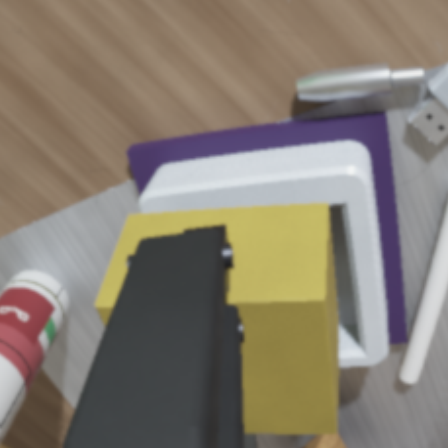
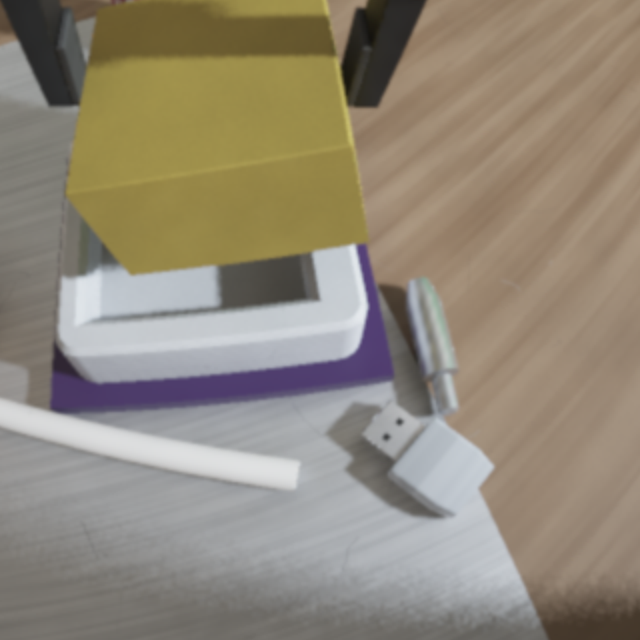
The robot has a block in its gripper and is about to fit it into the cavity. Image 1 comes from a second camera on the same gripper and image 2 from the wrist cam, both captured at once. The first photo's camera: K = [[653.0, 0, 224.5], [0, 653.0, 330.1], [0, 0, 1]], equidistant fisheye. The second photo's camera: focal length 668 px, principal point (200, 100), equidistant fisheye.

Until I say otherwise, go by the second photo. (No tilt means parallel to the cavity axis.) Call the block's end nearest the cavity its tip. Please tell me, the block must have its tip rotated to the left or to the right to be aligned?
To the left.
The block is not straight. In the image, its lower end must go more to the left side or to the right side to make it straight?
left
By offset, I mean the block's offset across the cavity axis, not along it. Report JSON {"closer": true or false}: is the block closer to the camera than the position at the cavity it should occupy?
{"closer": false}
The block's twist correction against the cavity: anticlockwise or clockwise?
The twist correction is anticlockwise.
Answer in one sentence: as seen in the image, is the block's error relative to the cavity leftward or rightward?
Its error is rightward.
